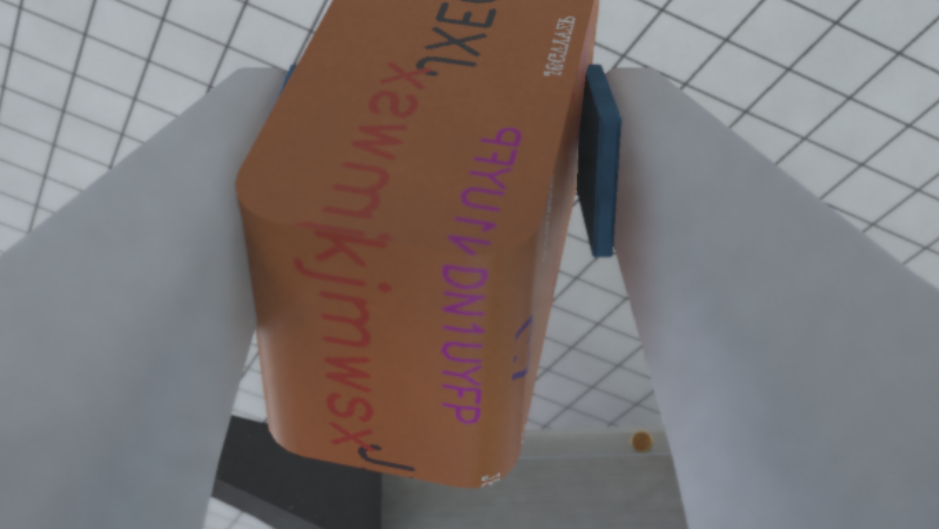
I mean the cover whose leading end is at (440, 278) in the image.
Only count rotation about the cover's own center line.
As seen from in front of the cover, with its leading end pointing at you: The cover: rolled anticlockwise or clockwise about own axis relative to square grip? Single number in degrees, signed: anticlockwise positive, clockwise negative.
13
